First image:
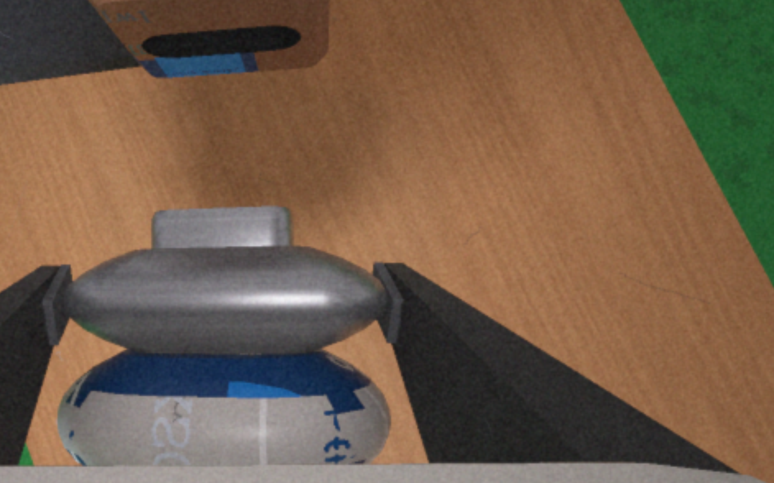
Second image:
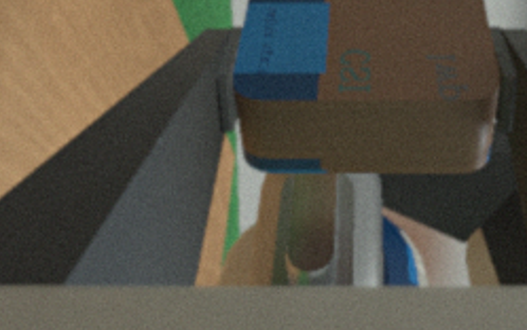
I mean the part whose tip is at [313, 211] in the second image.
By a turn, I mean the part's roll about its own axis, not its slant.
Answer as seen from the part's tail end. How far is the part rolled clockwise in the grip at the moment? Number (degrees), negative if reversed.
-9
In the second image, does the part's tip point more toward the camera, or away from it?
Toward
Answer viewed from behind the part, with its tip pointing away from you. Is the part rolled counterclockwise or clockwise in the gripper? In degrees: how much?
Counterclockwise, 9 degrees
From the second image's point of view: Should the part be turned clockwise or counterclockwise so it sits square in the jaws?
Counterclockwise
